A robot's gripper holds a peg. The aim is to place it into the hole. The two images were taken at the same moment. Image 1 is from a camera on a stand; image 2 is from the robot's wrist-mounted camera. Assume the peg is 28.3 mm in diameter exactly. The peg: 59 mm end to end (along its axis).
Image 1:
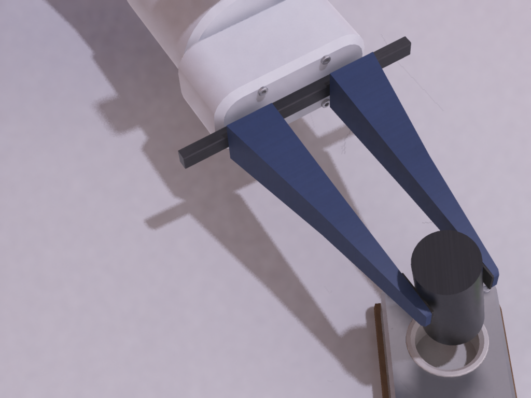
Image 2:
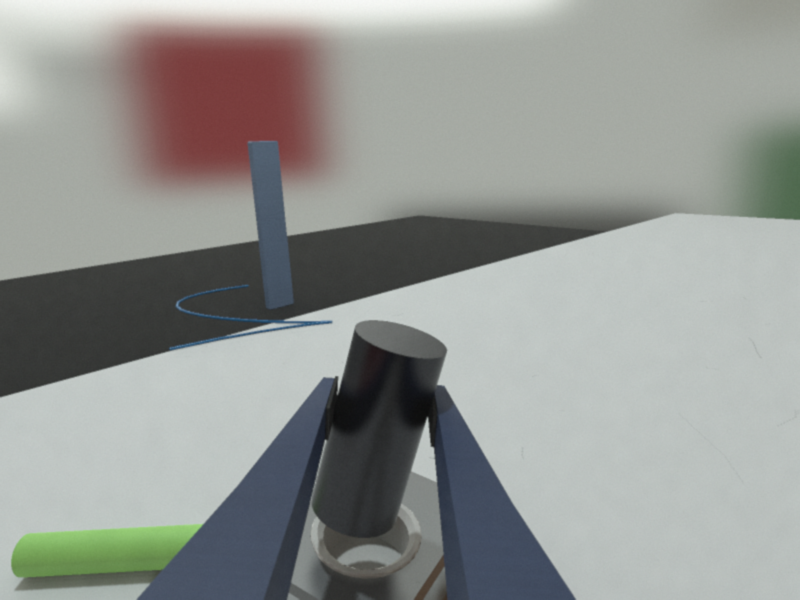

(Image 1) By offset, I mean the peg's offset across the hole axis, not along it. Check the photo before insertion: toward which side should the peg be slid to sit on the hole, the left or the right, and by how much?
The left, 1.1 mm
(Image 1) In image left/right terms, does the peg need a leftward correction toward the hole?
Yes
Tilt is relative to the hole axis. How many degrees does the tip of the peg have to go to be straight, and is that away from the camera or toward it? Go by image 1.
11°, toward the camera
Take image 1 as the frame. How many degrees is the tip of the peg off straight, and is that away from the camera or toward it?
11°, away from the camera
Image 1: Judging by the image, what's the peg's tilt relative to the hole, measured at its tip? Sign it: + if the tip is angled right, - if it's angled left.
4°
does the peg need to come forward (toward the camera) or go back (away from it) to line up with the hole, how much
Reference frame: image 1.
forward, 5.4 mm
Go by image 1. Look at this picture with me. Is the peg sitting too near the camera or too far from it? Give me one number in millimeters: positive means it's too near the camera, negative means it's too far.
-5.4 mm
